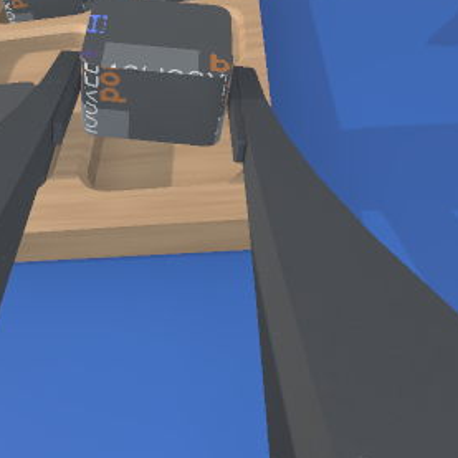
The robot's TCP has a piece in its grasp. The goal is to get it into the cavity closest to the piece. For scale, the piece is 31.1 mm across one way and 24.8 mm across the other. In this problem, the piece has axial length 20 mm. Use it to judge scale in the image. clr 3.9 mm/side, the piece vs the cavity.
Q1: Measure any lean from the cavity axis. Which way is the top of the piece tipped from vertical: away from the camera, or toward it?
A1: toward

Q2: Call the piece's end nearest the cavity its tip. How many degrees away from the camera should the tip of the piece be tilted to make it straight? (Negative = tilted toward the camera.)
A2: -7.7°

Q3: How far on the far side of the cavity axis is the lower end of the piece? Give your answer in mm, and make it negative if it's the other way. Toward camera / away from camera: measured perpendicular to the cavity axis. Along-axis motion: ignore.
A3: -4.8

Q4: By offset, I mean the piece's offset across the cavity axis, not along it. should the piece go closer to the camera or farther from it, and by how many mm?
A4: farther from the camera, 4.8 mm
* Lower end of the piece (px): (153, 102)
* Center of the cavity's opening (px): (165, 134)
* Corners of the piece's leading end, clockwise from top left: (95, 62), (220, 73), (221, 148), (78, 134)
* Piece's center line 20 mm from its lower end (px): (159, 34)
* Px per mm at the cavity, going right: 4.0
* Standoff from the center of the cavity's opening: 14.1 mm
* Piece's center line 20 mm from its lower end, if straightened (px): (136, 30)
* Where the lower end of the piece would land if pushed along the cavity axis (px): (164, 147)
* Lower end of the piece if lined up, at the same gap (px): (155, 89)
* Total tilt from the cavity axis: 15.2°
